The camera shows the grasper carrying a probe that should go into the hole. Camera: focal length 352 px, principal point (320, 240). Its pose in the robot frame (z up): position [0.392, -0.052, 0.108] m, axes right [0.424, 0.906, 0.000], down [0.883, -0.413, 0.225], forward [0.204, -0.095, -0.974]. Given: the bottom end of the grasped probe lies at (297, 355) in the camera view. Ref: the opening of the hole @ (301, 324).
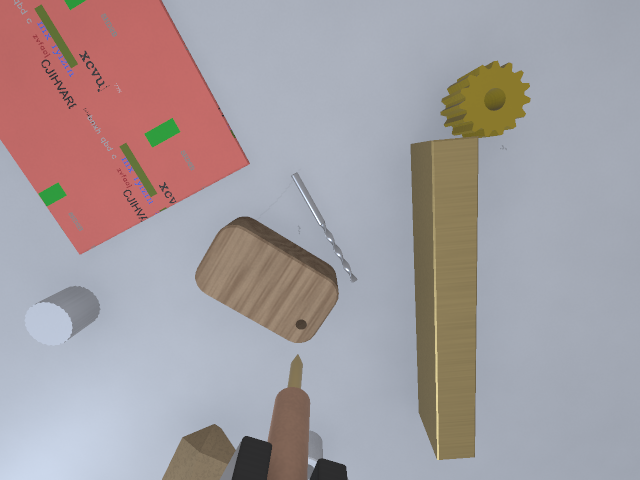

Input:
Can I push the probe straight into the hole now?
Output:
Yes. It's lined up and straight, so push it straight in.

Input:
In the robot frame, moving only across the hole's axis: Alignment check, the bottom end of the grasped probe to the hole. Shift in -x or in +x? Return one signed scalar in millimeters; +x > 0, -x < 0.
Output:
0

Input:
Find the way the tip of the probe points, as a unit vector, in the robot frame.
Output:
[0.00, 0.00, -1.00]

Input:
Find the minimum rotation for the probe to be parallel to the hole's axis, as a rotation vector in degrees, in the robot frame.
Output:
[0, 0, 0]

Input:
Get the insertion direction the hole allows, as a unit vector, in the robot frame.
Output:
[0.00, 0.00, -1.00]
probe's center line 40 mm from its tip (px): (287, 448)
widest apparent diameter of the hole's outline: 11 px
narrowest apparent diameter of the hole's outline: 10 px
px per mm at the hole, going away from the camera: 2.3
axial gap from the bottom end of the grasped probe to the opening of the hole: 23 mm
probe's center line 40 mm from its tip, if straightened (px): (287, 448)
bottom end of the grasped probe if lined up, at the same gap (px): (297, 355)
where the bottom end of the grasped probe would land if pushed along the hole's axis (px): (301, 324)
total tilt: 0°
